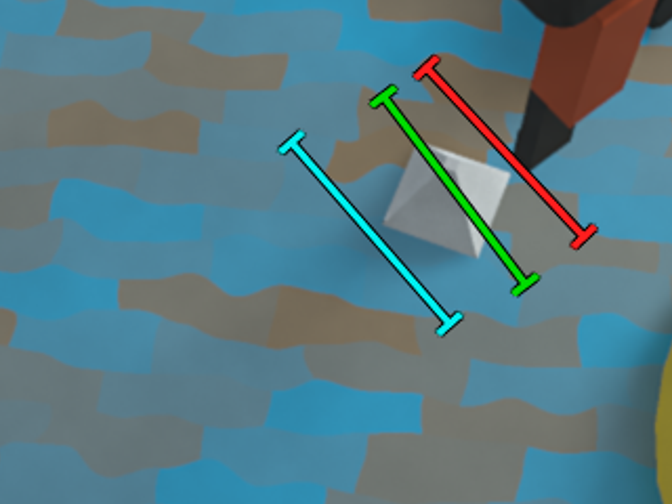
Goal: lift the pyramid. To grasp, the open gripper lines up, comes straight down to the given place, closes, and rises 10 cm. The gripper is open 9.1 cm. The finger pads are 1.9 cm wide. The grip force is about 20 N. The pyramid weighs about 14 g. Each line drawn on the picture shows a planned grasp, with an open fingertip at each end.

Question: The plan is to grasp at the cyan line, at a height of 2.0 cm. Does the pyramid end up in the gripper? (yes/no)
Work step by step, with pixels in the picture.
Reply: Open fingertips: [291, 142] and [449, 323]
Way in: clear.
Between the pads: nothing. They close 1.8 cm to the side of it.
Answer: no
